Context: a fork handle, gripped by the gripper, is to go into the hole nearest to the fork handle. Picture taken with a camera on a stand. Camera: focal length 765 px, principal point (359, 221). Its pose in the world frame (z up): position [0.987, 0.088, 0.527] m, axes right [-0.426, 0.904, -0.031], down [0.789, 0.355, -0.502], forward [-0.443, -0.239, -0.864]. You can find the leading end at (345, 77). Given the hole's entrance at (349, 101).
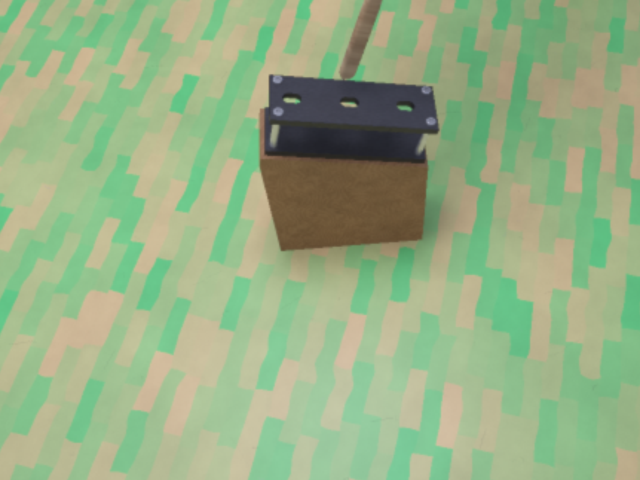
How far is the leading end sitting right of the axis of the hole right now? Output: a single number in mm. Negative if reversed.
-7.1
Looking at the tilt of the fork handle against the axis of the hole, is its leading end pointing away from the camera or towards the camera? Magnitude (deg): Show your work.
If it were straight, the fork handle would be seen about 43° from end-on
It's seen about 54° from end-on
Its tail end leans 54 - 43 = 11° away from the camera, so its leading end points towards the camera
Answer: 11° towards
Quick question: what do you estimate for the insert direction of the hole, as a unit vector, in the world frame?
[0.11, -0.19, -0.98]
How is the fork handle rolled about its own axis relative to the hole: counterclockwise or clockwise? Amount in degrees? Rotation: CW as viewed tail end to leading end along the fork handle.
2° counterclockwise
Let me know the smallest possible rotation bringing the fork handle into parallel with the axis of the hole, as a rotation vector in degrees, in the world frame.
[2, 12, -2]
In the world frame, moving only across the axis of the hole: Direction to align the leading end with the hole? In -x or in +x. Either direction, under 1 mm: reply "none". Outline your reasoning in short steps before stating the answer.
Move right ≈ 7.1 mm, along [-0.23, 0.95, -0.21]
Move away from the camera ≈ -11.3 mm, along [-0.97, -0.25, -0.06]
x: 7.1 × -0.23 + -11.3 × -0.97 = 9.3 mm
Answer: +x
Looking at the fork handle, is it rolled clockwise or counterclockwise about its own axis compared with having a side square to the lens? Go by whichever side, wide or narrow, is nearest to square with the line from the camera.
counterclockwise
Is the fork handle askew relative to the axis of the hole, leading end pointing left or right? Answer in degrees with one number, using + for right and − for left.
-4
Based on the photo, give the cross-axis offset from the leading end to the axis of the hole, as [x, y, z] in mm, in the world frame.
[9.3, 9.6, -0.9]
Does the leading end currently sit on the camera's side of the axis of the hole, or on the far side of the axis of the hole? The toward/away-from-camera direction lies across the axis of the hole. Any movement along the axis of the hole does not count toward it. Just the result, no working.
far side
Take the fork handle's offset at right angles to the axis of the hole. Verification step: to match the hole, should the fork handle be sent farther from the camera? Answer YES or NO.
NO
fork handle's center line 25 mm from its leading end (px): (356, 48)
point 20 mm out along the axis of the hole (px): (355, 82)
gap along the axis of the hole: 9.5 mm
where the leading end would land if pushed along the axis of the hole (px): (343, 86)
